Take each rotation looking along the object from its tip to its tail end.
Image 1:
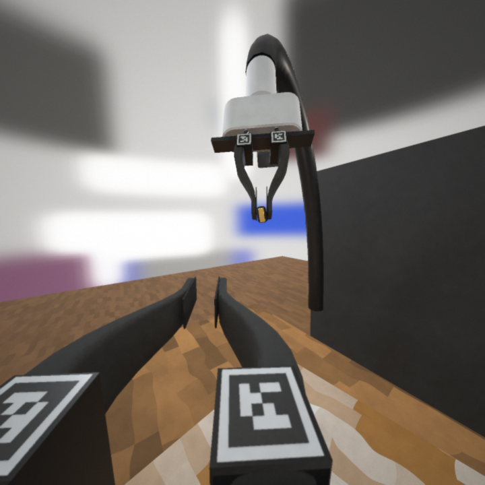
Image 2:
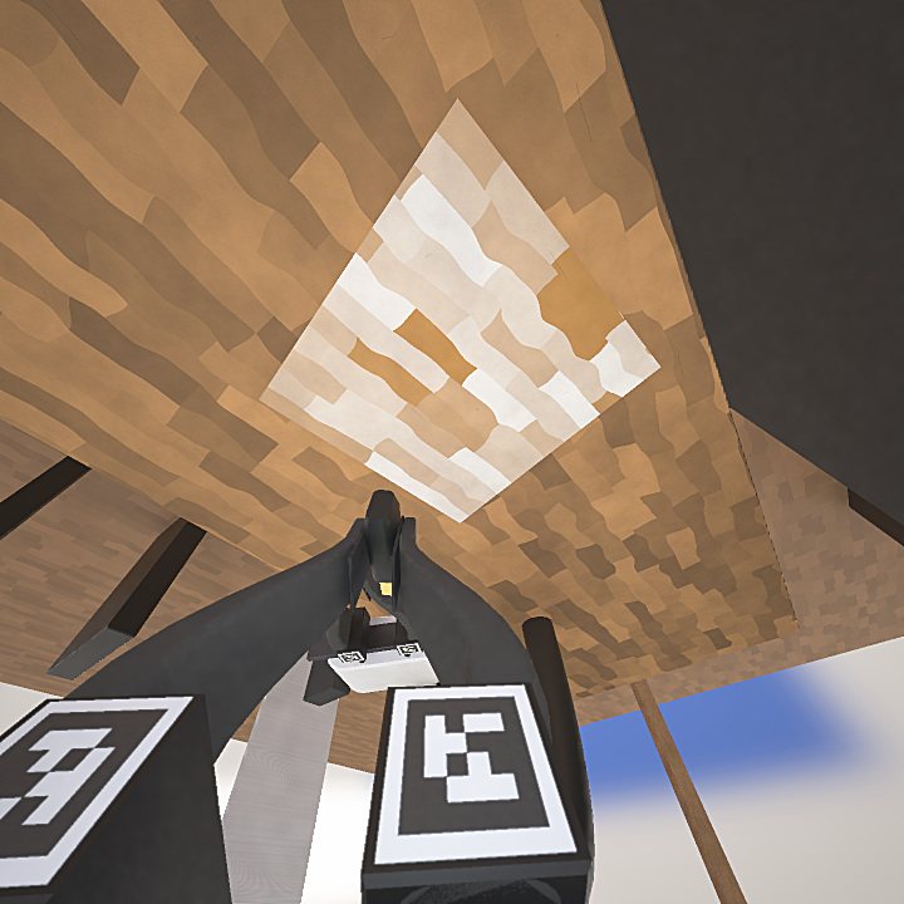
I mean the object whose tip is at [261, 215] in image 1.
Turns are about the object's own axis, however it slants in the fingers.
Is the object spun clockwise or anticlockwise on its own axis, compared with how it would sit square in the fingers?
Anticlockwise
